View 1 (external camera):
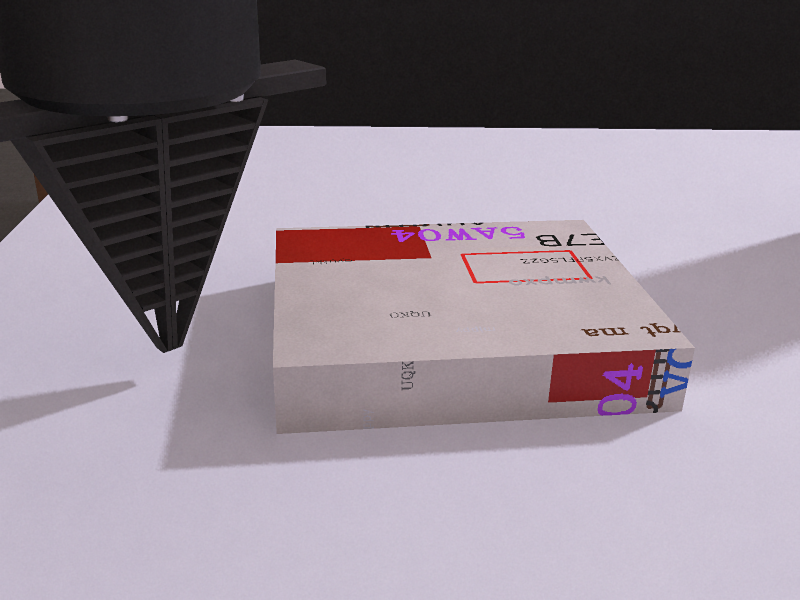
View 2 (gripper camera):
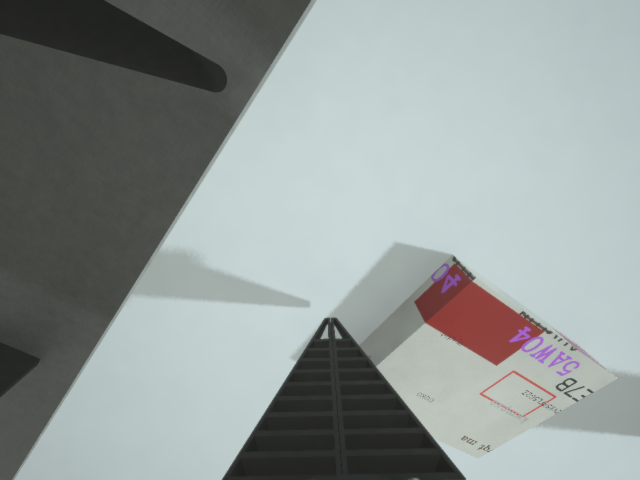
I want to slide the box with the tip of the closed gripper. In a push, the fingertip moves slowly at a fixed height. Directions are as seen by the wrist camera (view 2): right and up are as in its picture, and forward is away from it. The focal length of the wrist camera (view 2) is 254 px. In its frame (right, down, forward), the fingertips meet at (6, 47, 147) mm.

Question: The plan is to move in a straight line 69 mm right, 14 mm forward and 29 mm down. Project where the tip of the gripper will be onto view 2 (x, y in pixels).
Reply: (439, 359)

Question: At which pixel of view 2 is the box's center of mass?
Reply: (467, 371)

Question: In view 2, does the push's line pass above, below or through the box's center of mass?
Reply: Through it

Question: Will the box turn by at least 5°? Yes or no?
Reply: No

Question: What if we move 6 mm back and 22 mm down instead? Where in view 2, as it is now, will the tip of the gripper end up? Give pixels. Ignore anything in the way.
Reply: (331, 363)
